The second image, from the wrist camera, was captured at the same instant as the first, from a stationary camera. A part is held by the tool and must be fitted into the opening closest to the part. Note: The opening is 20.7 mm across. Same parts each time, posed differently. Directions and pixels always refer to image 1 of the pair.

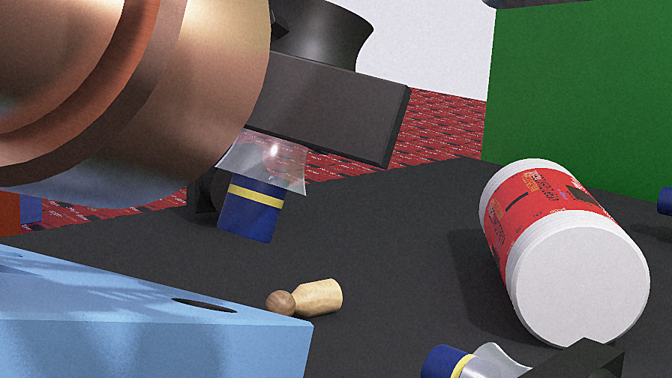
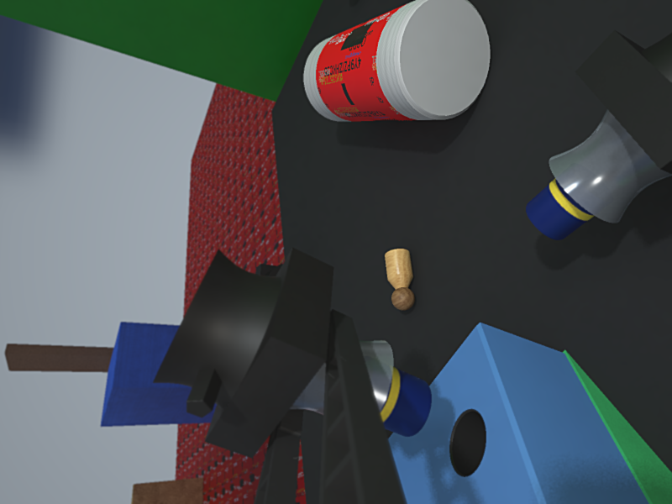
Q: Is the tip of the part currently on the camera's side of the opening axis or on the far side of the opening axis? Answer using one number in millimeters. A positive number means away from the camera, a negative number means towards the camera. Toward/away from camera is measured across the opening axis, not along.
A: -6.2
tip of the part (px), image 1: (243, 235)
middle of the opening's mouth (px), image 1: (204, 305)
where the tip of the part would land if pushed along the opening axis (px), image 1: (226, 311)

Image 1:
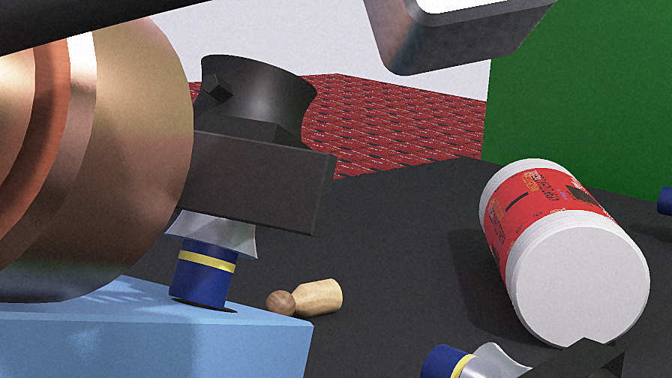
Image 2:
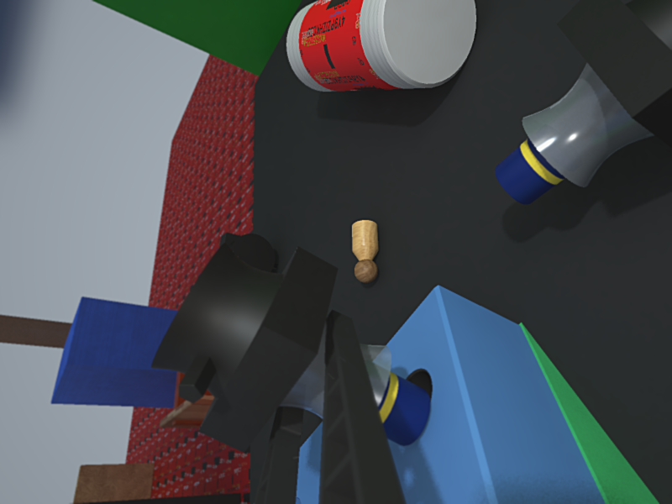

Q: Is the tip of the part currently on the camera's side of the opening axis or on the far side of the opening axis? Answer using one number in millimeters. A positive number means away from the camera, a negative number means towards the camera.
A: -7.1
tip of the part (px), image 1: (195, 302)
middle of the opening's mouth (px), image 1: (204, 305)
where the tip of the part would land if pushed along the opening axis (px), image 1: (194, 305)

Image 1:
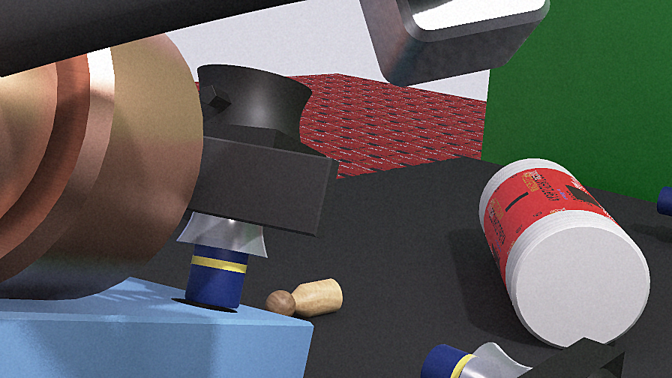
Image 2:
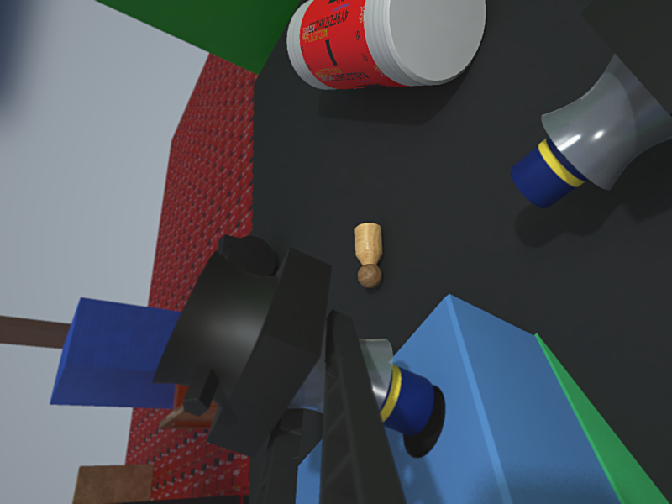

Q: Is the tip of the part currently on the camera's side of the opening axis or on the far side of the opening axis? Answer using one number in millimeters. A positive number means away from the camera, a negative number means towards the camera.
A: 4.6
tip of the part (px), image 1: (211, 303)
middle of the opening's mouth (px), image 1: (204, 305)
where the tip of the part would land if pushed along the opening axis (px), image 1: (211, 305)
